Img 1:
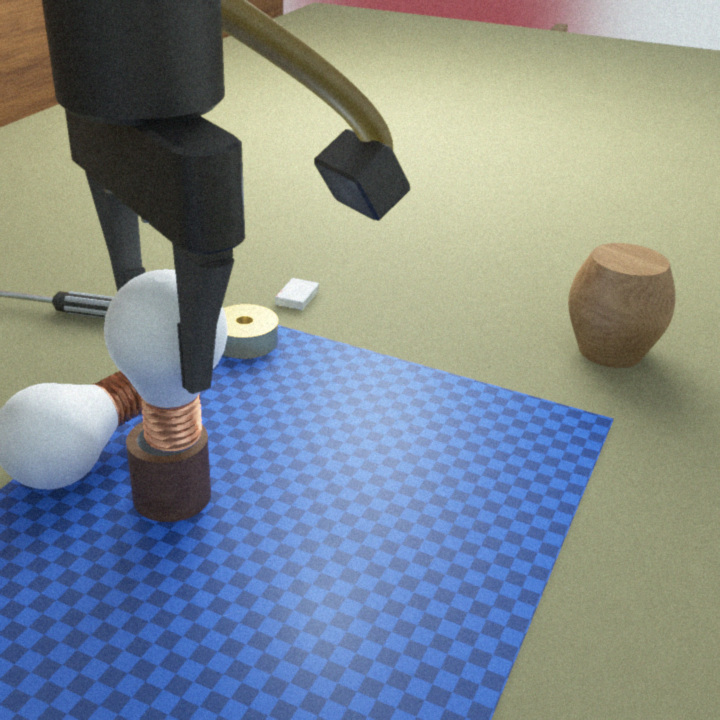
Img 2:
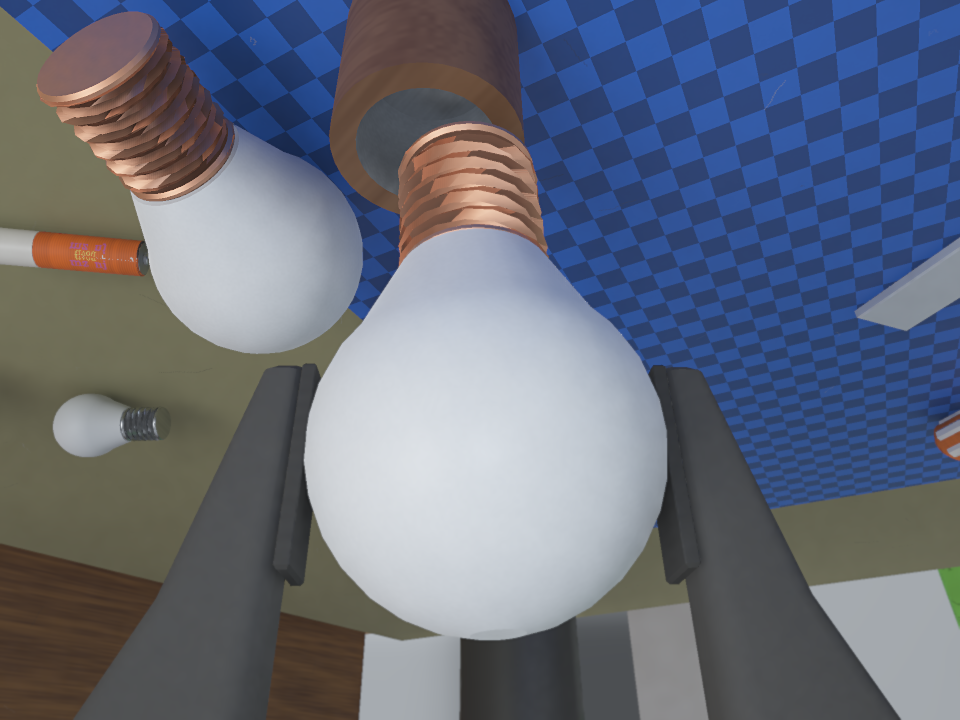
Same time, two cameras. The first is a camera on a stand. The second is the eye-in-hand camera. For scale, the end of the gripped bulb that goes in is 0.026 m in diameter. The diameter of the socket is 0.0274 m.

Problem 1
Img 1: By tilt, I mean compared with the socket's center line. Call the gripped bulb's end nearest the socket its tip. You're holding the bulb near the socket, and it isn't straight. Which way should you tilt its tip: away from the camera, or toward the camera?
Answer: toward
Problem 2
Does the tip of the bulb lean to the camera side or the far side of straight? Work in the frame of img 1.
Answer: It leans to the far side, by 3°.
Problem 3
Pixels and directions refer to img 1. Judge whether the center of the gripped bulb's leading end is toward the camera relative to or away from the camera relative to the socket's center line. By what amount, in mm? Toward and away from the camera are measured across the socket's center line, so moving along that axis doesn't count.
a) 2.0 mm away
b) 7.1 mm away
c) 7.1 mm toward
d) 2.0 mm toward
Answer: c
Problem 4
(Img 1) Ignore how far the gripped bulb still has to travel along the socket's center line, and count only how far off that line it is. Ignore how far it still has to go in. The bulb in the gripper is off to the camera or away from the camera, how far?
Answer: To the camera, 7.1 mm.
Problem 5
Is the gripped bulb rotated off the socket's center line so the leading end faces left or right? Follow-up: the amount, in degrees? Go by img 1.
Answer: 1° left
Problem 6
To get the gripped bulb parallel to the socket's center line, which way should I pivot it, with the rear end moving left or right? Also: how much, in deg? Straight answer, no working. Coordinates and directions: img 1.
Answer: 1° left
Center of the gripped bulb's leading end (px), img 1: [173, 435]
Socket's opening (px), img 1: [167, 437]
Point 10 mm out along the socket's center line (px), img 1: [165, 420]
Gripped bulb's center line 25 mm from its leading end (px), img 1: [170, 391]
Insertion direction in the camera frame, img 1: [-0.04, 0.85, 0.52]
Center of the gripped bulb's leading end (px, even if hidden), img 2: [467, 173]
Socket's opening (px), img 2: [427, 150]
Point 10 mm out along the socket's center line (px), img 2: [426, 186]
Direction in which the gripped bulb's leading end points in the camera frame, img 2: [-0.06, -0.85, 0.53]
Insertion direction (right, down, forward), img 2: [-0.01, -0.85, 0.53]
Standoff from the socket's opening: 6.1 mm
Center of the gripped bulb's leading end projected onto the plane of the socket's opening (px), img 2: [467, 151]
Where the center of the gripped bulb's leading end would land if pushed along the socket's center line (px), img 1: [174, 446]
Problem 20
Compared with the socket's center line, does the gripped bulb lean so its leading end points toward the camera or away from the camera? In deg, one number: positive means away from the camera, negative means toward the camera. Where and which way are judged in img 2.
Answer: 0
